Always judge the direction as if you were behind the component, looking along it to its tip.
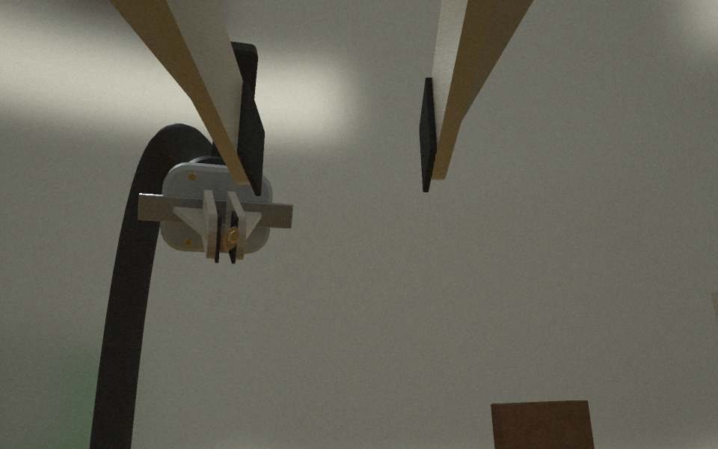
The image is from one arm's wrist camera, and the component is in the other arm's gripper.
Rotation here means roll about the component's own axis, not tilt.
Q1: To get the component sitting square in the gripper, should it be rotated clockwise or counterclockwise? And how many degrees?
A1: clockwise, 13 degrees

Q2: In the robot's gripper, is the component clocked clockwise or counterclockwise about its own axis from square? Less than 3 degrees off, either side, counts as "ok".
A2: counterclockwise
